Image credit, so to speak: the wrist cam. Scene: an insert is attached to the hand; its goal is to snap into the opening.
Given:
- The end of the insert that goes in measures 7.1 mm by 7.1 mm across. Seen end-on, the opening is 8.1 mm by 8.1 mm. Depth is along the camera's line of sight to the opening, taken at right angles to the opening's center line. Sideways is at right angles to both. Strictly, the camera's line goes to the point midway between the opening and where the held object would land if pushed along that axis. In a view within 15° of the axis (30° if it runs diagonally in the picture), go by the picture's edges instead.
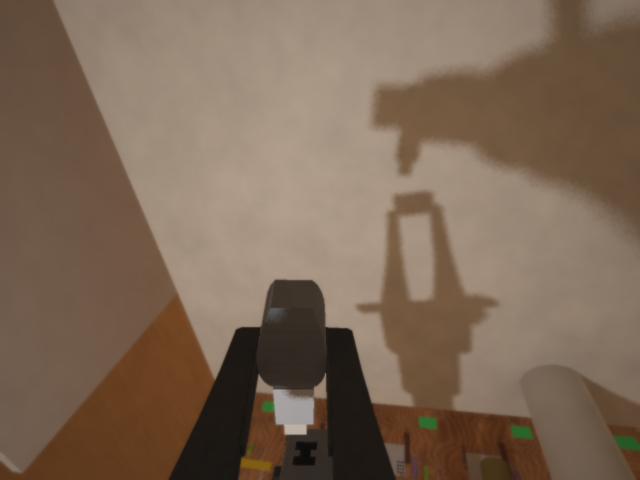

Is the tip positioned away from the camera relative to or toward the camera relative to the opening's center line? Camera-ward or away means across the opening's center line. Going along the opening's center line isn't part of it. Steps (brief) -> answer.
Tip at (296, 424), opening at (305, 453)
Gap along the axis ≈ 14.1 mm
Pushed straight in, it lands at (306, 446)
Its miss has a component of 4.8 px away from the camera
Scale that way ≈ 2.68 px/mm
Offset = 4.8 / 2.68 = 1.8 mm
Answer: Away
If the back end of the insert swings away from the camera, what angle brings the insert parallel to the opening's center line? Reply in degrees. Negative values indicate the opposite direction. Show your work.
Tip at (296, 424)
50 mm back along its center line: (293, 318)
If it were straight, that would be at (247, 316)
The difference has a component of 17.6 px toward the camera
At about 2.4 px/mm, that's 17.6 / 2.4 = 7.3 mm
Its back end leans asin(7.3 / 50) = 8° that way, so its tip points away from the camera
Answer: +8
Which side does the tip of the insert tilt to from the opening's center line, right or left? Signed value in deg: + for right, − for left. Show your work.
Tip at (296, 424)
50 mm back along its center line: (293, 318)
If it were straight, that would be at (247, 316)
The difference has a component of 39.3 px right
At about 3.87 px/mm, that's 39.3 / 3.87 = 10.2 mm
Its back end leans asin(10.2 / 50) = 12° that way, so its tip points left
Answer: -12
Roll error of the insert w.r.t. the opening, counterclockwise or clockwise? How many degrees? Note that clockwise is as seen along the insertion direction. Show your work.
Across its tip, its midline runs from (285, 424) to (306, 424)
Matched to the opening, that would run from (285, 422) to (306, 425)
So it's rolled about 7° counterclockwise
Answer: Counterclockwise, 7°
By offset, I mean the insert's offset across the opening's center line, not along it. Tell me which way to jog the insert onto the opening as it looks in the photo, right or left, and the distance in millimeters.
Left, 1.2 millimeters
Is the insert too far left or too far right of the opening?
right
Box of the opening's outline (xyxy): [292, 441, 317, 465]
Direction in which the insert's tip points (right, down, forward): [-0.02, 0.84, 0.54]
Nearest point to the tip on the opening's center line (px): (294, 430)
